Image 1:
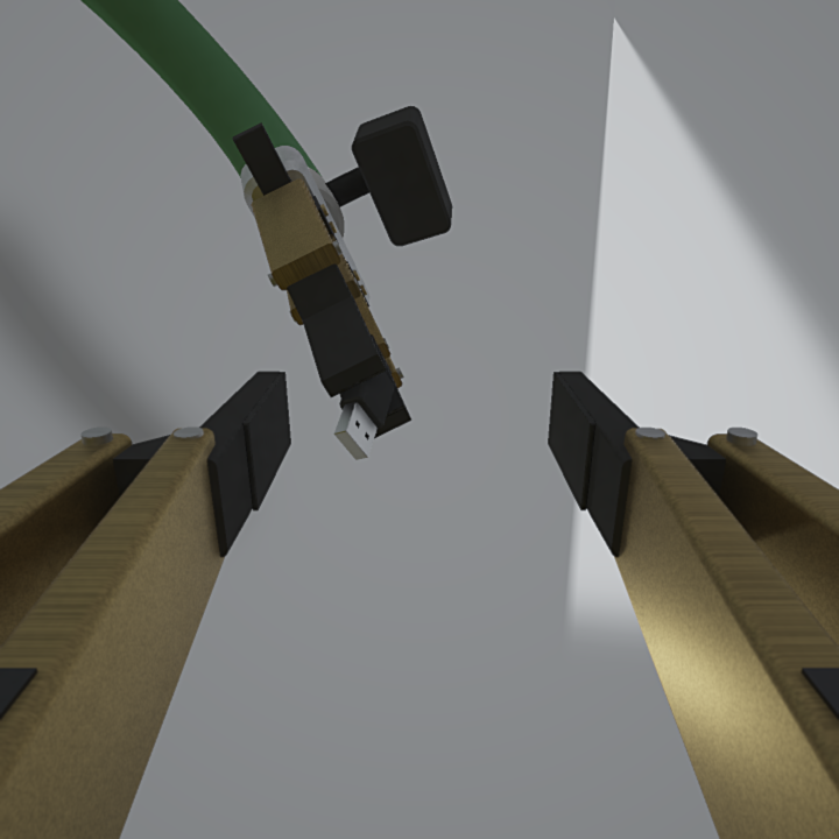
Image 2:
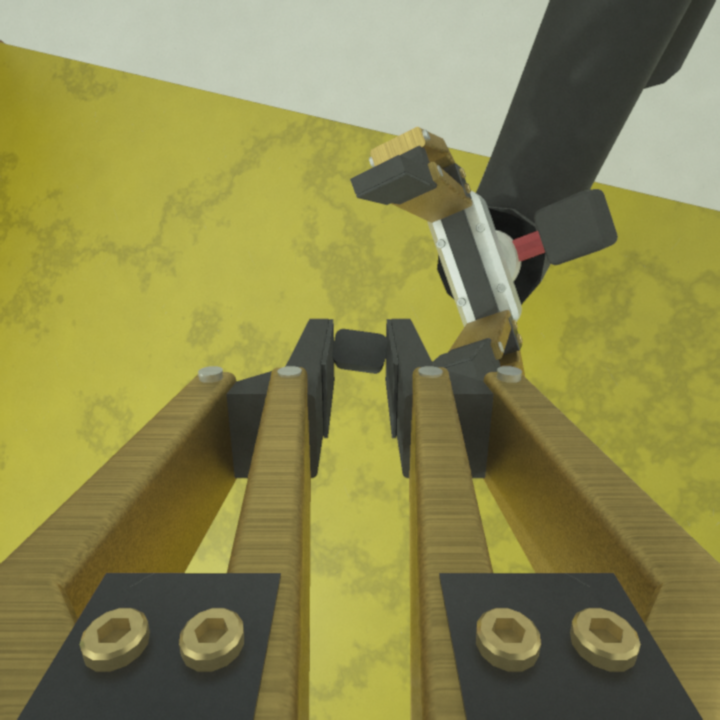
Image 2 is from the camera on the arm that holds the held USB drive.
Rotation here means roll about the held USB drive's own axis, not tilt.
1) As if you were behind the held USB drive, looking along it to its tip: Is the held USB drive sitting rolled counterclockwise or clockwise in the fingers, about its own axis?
Clockwise
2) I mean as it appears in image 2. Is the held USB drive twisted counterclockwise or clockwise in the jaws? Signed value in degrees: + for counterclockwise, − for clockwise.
-8
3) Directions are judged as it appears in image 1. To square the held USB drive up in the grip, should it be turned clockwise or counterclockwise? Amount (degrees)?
Clockwise, 8°
